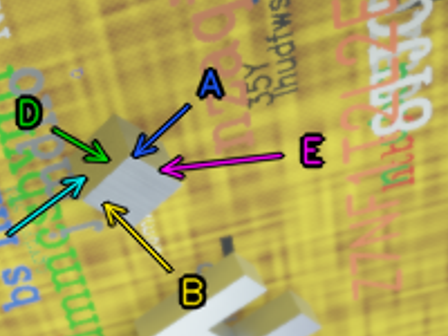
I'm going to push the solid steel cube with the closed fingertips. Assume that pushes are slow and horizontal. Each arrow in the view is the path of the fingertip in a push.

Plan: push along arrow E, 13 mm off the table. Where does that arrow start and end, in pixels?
From (281, 155) to (163, 169)

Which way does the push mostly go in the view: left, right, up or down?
left

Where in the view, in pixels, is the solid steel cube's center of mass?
(123, 170)

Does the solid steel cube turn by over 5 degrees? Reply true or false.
false
